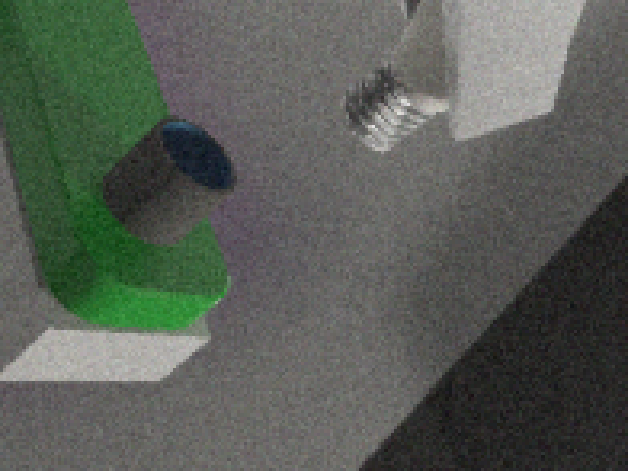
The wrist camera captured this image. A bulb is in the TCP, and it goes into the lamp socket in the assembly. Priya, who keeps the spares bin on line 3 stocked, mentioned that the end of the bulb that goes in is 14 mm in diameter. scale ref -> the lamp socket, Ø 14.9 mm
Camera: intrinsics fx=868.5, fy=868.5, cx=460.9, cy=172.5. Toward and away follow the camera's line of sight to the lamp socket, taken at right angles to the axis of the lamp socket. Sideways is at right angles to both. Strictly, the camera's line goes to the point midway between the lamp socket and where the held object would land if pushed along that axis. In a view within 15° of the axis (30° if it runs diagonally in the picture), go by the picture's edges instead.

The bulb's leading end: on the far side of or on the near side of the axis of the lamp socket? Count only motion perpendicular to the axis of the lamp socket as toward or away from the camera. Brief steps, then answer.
Leading end at (365, 123), lamp socket at (198, 155)
Gap along the axis ≈ 19.4 mm
Pushed straight in, it lands at (296, 183)
Its miss has a component of 50.8 px to the far side
Scale that way ≈ 2.62 px/mm
Offset = 50.8 / 2.62 = 19.4 mm
So: Far side
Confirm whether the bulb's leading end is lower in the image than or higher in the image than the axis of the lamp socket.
Lower
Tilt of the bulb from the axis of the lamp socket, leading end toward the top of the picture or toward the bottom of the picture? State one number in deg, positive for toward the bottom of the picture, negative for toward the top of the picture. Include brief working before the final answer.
Leading end at (365, 123)
20 mm back along its center line: (442, 61)
If it were straight, that would be at (441, 56)
The difference has a component of 3.8 px toward the bottom of the picture
At about 5.51 px/mm, that's 3.8 / 5.51 = 0.7 mm
Its back end leans asin(0.7 / 20) = 2° that way, so its leading end points toward the top of the picture
So: -2
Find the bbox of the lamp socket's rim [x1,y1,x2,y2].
[162, 121, 232, 189]
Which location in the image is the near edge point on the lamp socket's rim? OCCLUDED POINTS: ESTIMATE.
(179, 169)
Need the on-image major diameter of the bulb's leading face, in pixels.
71
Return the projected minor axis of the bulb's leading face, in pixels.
31
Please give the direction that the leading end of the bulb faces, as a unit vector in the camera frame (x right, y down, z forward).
[-0.74, 0.54, 0.40]
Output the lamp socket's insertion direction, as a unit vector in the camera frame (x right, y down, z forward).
[-0.74, 0.60, 0.32]
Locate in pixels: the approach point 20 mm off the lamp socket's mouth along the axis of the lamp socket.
(275, 82)
